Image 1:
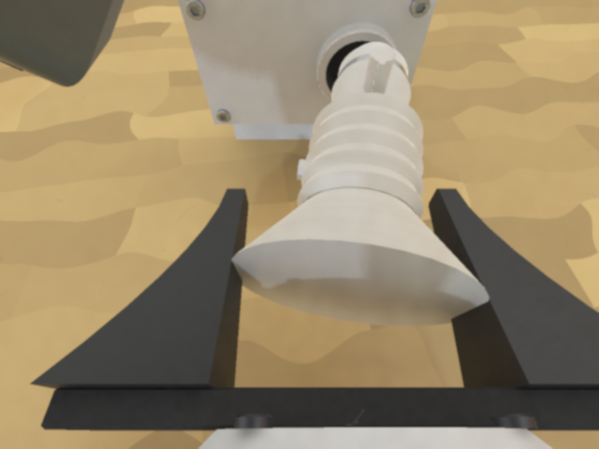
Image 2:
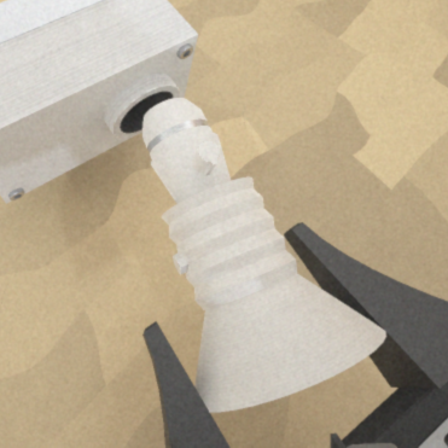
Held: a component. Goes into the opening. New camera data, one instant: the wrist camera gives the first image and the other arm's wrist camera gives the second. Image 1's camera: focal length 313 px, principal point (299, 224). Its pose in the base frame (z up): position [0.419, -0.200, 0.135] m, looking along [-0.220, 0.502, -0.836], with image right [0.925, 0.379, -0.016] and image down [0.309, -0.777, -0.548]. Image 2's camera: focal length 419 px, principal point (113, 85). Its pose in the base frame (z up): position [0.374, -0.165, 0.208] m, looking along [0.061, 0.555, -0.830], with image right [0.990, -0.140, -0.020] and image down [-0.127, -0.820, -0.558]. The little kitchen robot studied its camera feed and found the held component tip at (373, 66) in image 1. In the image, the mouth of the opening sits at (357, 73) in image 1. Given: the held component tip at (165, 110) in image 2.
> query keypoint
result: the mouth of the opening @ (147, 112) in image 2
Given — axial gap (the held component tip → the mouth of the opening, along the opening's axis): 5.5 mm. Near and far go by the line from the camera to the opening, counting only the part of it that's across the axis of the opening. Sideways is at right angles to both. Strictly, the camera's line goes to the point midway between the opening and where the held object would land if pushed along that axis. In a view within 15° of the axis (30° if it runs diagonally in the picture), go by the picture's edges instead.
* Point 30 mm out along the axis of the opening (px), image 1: (365, 125)
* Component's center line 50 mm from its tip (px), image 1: (361, 177)
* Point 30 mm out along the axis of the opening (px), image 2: (192, 176)
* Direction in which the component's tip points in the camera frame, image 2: [-0.34, -0.82, 0.46]
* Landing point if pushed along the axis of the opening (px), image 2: (157, 99)
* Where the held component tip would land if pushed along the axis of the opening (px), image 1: (371, 57)
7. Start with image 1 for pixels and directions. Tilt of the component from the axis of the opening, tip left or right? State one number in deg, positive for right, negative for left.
11
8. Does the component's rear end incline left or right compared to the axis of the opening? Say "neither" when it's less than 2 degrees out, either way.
Left
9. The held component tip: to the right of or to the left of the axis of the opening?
Right
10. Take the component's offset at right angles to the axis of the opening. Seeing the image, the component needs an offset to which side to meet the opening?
The left
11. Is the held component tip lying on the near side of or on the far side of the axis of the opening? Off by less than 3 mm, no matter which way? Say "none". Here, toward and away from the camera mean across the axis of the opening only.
Near side
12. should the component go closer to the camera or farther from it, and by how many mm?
farther from the camera, 4 mm
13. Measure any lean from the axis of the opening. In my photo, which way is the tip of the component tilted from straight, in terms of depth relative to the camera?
Toward the camera
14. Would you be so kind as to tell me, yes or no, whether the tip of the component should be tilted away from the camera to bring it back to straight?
Yes
